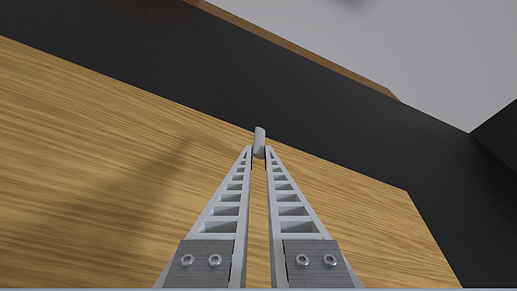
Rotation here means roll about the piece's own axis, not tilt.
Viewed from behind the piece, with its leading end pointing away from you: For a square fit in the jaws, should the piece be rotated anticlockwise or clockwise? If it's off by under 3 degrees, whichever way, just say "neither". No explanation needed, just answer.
Anticlockwise
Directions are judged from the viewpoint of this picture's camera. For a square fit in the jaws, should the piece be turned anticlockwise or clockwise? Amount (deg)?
26 degrees anticlockwise
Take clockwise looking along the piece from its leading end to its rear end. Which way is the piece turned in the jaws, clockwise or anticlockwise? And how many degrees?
26 degrees anticlockwise
